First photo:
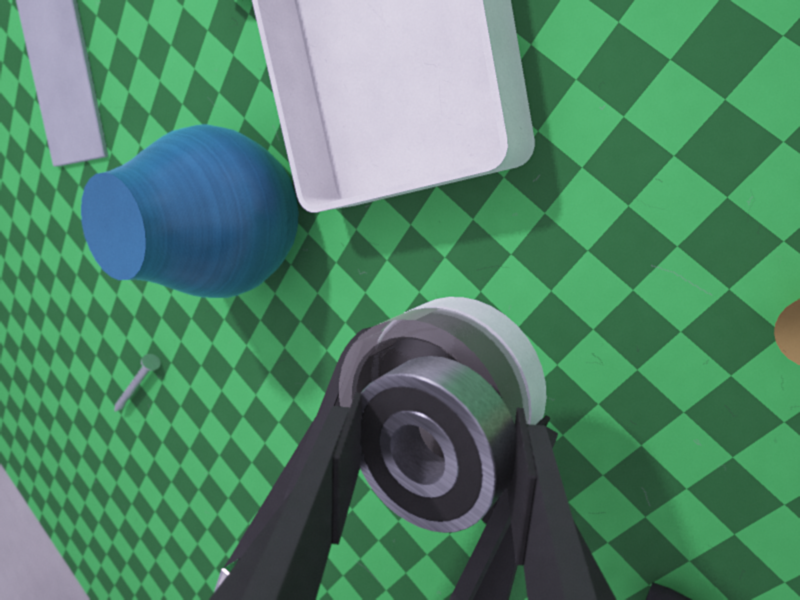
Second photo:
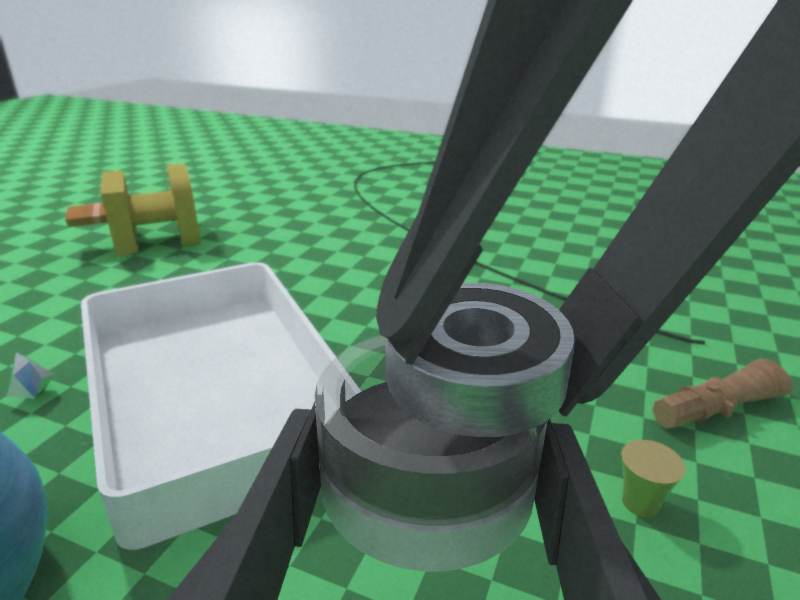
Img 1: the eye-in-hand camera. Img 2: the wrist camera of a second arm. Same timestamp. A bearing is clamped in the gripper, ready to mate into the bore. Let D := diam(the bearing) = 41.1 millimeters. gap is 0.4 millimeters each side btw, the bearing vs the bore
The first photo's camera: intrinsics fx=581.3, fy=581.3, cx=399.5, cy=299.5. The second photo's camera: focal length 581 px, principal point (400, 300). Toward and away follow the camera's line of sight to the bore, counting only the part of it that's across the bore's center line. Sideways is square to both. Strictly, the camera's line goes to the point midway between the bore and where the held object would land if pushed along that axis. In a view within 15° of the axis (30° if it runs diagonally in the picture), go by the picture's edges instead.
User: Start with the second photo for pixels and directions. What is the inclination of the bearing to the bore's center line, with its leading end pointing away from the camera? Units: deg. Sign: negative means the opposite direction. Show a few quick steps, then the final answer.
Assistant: If it were straight, the bearing would be seen about 55° from end-on
It's seen about 53° from end-on
Its tail end leans 55 - 53 = 2° closer to the camera, so its leading end points farther from the camera
Answer: 2

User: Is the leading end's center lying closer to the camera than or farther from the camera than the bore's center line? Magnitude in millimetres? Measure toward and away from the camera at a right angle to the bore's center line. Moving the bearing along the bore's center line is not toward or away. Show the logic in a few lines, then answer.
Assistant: The second photo: leading end at (475, 374), bore at (431, 389)
The first photo: leading end at (444, 431), bore at (416, 414)
Let g be the gap along the axis, d the offset away from the second photo's camera, and s the offset to the right in the second photo
s ≈ 9.9 mm
In the second photo it looks 3.9 mm out along the axis: 0.8 g + 0.59 d - 0.03 s = 3.9
In the first photo it looks -3.3 mm out along the axis: 0.63 g - 0.7 d - 0.33 s = -3.3
Solving: g = 3.1 mm, d = 2.9 mm
Answer: 2.9 mm farther

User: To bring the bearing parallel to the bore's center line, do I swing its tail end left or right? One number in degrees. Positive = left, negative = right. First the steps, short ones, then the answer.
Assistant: Leading end at (475, 374)
10 mm back along its center line: (477, 338)
If it were straight, that would be at (478, 337)
The difference has a component of 0.7 px left
At about 4.54 px/mm, that's 0.7 / 4.54 = 0.2 mm
Its tail end leans asin(0.2 / 10) = 1° that way, so its leading end points right
Answer: -1
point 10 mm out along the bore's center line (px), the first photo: (396, 429)
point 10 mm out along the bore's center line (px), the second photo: (432, 352)
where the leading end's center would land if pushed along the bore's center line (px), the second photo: (474, 385)
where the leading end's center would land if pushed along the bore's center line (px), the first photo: (449, 427)

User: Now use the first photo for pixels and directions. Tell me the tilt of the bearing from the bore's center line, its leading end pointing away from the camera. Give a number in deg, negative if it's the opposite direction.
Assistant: -2

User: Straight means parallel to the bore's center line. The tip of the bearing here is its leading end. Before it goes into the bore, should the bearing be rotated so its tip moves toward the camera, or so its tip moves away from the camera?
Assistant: It should be rotated so its tip moves away from the camera.
